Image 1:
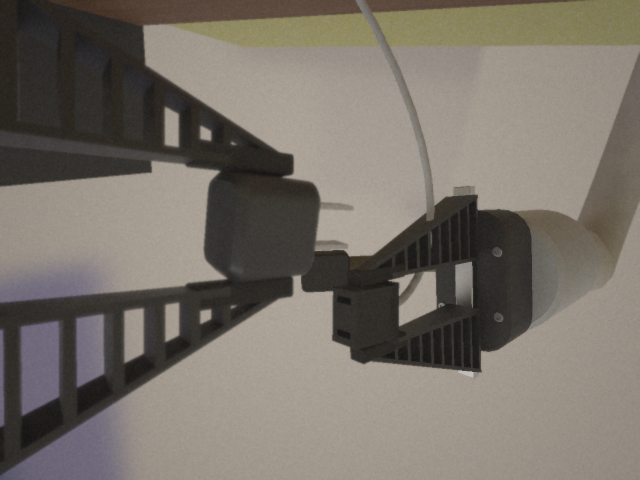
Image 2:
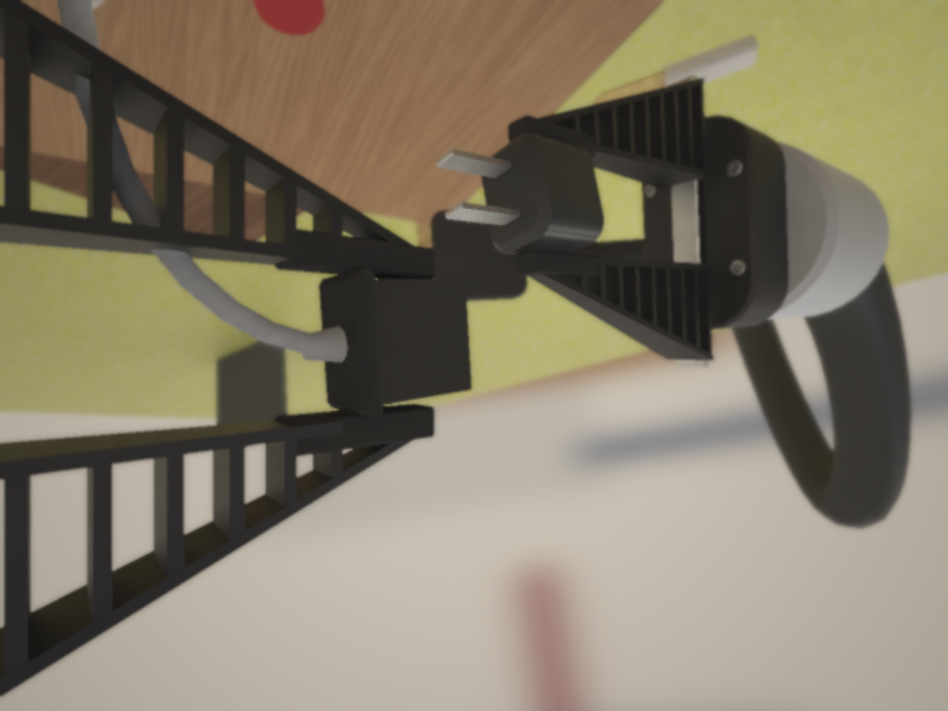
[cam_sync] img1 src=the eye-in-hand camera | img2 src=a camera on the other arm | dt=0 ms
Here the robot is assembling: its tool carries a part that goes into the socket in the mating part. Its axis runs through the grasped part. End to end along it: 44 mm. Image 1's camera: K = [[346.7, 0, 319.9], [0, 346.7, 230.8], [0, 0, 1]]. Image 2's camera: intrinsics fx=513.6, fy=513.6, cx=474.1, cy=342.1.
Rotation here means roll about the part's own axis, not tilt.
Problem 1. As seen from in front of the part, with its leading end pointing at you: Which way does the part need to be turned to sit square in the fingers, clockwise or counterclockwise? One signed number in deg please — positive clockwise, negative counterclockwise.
10.8

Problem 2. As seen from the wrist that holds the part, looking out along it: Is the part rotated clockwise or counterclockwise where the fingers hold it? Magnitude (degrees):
10.8 degrees clockwise

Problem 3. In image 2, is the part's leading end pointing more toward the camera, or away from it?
Toward

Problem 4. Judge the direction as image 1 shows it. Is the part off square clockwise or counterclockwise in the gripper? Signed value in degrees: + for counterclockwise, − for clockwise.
-10.8

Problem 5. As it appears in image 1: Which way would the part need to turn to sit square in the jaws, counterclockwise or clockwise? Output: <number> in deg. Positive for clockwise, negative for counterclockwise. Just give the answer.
-10.8
